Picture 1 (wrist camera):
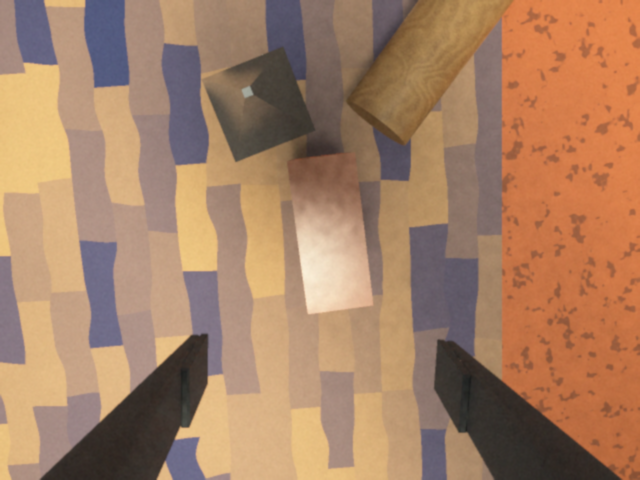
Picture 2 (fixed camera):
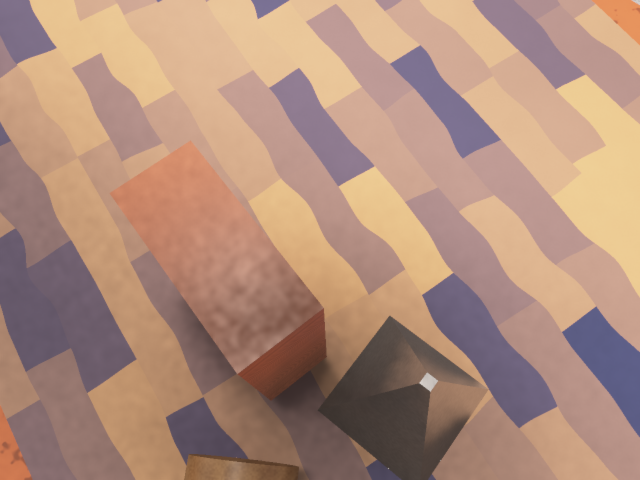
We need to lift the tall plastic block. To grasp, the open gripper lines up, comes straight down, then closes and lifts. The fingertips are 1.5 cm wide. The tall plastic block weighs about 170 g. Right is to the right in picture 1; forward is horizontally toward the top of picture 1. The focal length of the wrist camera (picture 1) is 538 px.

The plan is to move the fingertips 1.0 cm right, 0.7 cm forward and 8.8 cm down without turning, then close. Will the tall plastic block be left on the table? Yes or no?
Yes

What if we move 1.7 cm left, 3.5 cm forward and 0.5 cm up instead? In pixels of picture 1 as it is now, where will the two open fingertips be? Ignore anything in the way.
(134, 233) and (379, 241)

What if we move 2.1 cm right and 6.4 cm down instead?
(291, 297) and (449, 301)
